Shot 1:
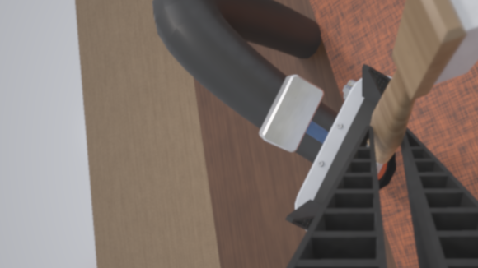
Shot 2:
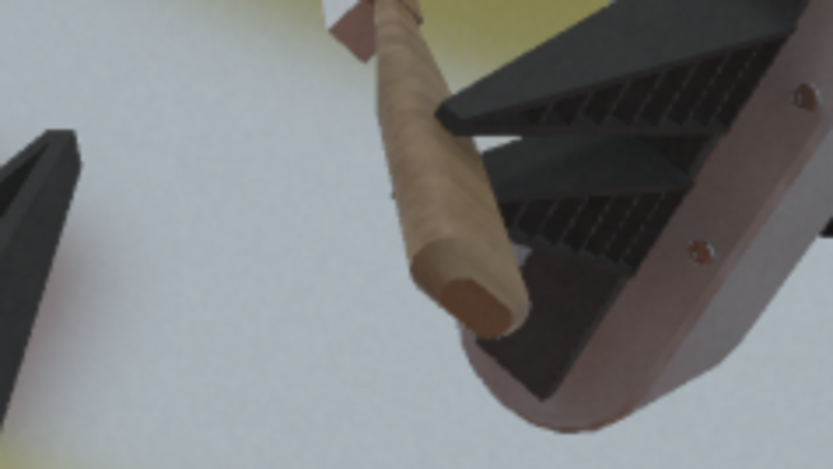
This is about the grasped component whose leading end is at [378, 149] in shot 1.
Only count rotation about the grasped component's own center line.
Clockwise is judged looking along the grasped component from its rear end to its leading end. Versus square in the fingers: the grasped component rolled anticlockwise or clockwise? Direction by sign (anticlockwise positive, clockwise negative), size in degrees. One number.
20
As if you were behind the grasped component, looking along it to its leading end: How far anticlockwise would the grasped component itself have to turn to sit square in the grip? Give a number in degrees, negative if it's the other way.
-20
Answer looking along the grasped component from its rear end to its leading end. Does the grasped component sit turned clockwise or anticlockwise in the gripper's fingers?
Anticlockwise
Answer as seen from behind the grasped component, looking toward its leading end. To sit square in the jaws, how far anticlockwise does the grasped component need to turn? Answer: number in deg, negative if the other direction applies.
-20
